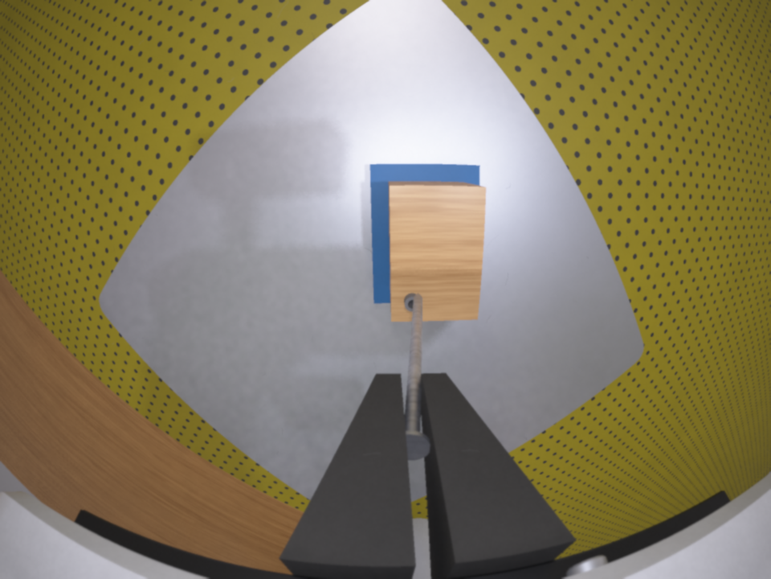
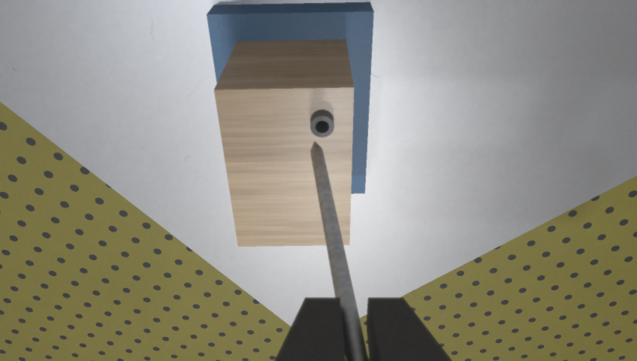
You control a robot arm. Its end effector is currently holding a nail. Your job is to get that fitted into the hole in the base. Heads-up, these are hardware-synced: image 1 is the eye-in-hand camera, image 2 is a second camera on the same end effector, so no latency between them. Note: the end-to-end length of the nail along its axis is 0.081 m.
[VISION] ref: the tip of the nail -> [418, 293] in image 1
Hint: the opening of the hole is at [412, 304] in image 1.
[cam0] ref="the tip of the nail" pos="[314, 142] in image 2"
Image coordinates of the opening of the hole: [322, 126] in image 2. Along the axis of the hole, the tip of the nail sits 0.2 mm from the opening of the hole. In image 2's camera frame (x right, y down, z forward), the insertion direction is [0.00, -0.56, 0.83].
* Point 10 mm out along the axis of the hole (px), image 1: [414, 314]
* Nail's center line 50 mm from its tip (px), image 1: [415, 362]
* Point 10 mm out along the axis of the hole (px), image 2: [322, 145]
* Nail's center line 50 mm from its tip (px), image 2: [340, 272]
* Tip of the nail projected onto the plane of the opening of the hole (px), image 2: [314, 141]
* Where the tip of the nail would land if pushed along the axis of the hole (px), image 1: [418, 293]
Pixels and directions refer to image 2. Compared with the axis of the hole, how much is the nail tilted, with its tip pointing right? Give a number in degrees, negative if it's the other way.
-6
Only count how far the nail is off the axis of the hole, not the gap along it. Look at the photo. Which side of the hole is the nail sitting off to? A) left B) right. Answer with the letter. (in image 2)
A
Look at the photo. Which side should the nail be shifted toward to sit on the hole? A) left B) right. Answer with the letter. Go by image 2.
B
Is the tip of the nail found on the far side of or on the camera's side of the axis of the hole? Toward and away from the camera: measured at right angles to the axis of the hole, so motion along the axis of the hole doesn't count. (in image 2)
Far side
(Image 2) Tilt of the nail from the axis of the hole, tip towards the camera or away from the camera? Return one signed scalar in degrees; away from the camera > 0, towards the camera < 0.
0
